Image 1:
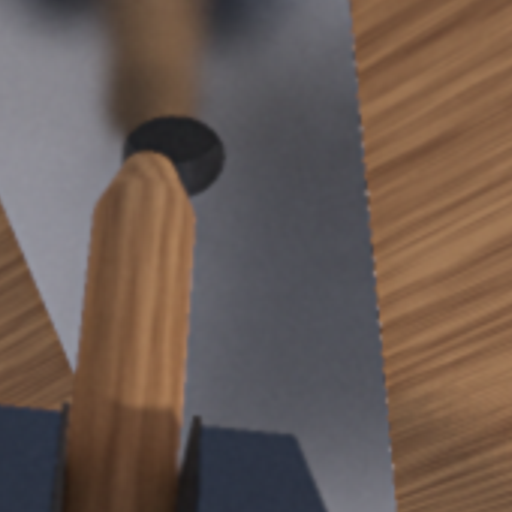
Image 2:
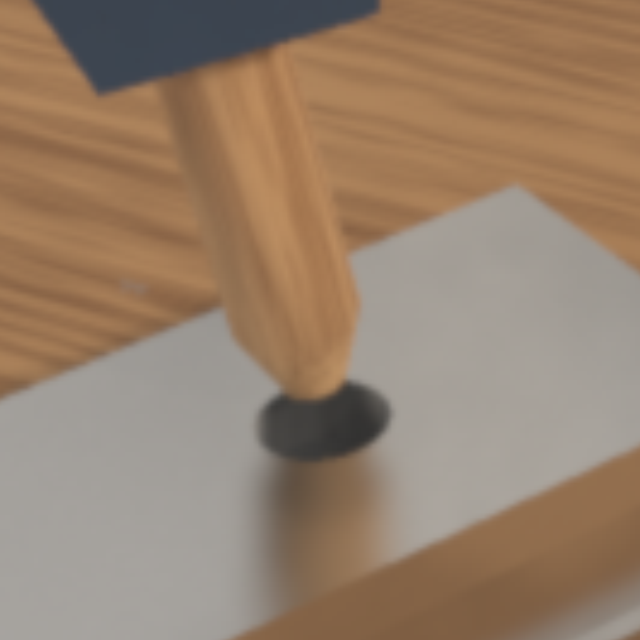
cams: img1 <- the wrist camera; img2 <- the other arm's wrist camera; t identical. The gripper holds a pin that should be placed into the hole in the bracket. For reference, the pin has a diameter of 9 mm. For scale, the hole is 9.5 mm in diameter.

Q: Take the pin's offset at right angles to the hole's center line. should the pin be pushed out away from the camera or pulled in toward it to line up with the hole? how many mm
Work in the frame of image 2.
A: pulled in toward the camera, 2.2 mm
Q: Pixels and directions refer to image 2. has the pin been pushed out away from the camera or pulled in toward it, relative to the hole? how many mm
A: pushed out away from the camera, 2.2 mm
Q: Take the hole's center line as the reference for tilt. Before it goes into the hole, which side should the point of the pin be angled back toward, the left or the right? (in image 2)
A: It should be angled back toward the left.
